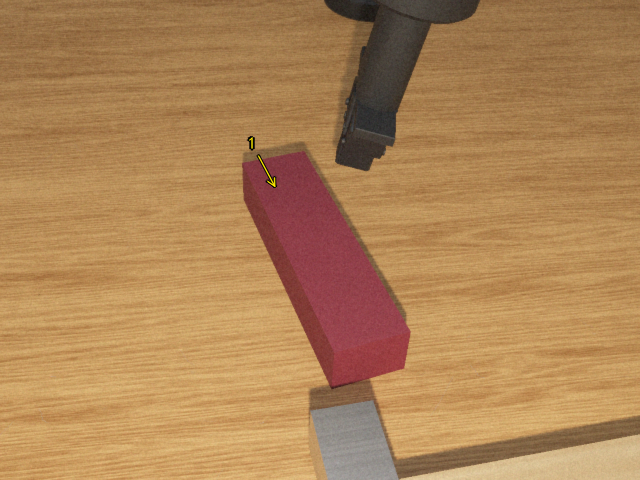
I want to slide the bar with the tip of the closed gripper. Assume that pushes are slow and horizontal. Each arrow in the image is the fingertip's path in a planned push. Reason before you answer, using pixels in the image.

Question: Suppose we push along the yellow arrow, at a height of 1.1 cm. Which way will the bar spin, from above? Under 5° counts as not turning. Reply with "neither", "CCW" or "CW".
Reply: Center of mass: (316, 257)
Path: (258, 155) to (274, 186)
The line of the push goes through the center of mass.
That leaves almost no lever to turn it.
Answer: neither
